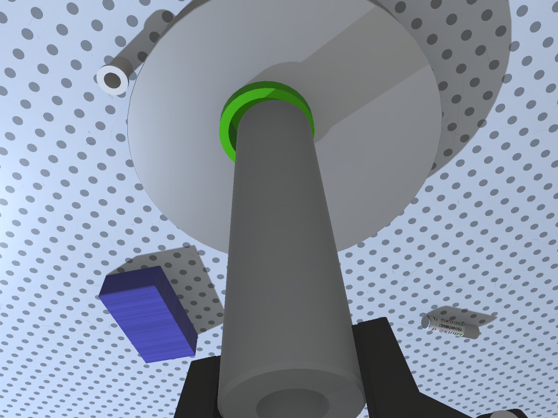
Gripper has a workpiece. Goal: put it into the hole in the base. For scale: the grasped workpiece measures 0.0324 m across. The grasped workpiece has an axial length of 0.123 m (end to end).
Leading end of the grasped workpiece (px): (274, 134)
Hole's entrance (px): (266, 133)
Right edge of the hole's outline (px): (305, 131)
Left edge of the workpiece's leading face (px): (237, 136)
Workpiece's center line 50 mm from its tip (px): (278, 203)
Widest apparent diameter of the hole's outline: 77 px
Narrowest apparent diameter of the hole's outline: 68 px
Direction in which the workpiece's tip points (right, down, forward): [-0.04, -0.61, 0.79]
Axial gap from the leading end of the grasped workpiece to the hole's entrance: 0.2 mm
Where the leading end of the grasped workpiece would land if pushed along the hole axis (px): (274, 134)
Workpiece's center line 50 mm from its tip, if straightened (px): (278, 203)

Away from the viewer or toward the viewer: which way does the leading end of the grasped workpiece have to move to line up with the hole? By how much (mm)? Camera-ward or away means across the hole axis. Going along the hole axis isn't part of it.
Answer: Toward, 0.5 mm

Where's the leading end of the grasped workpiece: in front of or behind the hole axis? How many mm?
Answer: Behind, 0.5 mm
